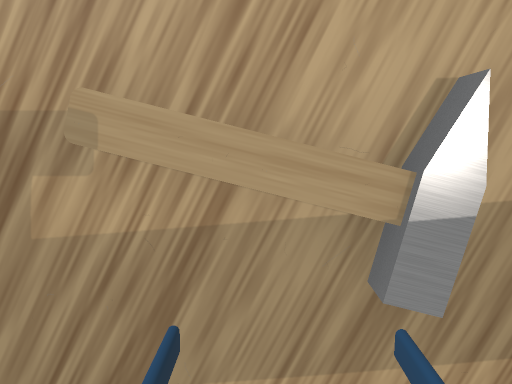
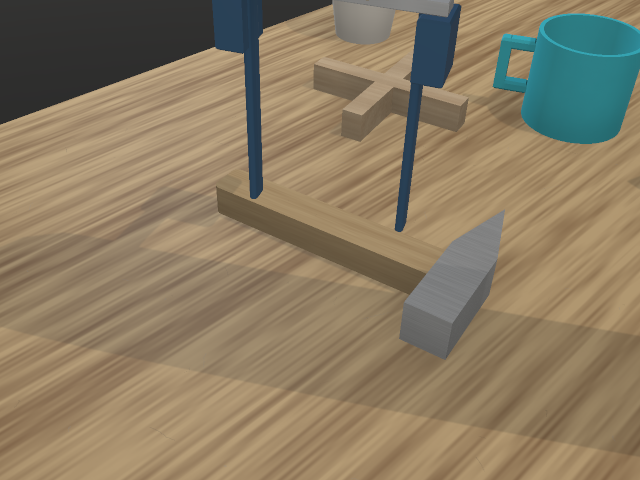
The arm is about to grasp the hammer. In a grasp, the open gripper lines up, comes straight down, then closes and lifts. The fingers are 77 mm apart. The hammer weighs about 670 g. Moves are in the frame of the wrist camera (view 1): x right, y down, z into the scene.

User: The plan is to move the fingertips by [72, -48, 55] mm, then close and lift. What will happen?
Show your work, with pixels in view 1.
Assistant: Open fingertips: [347, 202] and [505, 204]
Their height above the table: 16 mm
Way in: a finger hits the hammer at [340, 195].
Answer: A finger hits the hammer on the way in.
